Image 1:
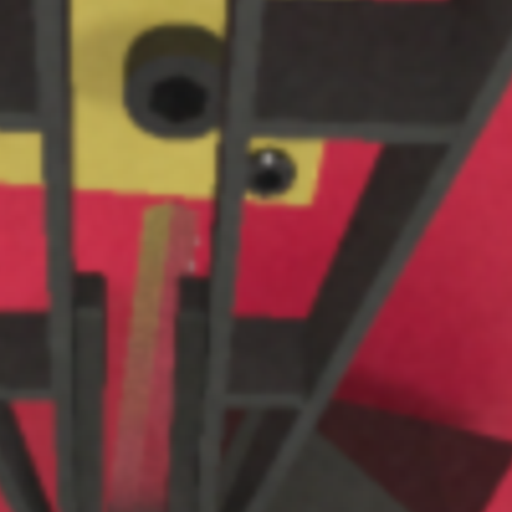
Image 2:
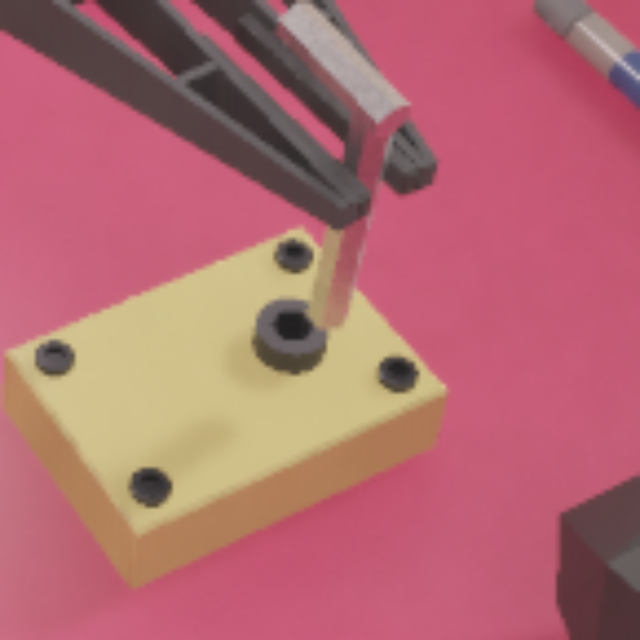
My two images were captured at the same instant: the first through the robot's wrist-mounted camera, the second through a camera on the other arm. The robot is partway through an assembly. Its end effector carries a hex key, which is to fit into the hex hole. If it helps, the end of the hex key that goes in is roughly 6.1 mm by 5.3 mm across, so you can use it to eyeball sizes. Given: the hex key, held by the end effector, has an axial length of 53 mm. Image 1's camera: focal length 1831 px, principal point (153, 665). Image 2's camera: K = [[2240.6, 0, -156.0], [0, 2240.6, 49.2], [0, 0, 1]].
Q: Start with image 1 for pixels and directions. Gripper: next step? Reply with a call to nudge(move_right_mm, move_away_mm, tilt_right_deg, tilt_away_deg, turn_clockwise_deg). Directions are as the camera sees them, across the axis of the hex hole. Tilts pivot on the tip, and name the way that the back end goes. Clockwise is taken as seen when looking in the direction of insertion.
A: nudge(0.5, -6.7, 5, -6, 3)
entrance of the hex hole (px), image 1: (178, 99)
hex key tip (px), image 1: (171, 218)
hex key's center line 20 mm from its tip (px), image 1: (152, 386)
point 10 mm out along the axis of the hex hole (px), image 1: (177, 172)
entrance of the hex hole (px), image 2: (292, 325)
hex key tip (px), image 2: (327, 315)
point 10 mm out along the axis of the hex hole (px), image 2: (300, 282)
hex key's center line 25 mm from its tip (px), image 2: (350, 216)
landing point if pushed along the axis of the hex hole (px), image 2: (319, 356)
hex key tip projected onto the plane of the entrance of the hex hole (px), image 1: (172, 150)

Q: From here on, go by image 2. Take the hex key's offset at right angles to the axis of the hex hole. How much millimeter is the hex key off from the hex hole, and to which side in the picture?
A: 5 mm to the right

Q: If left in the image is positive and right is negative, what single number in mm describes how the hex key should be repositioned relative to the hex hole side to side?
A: +5 mm
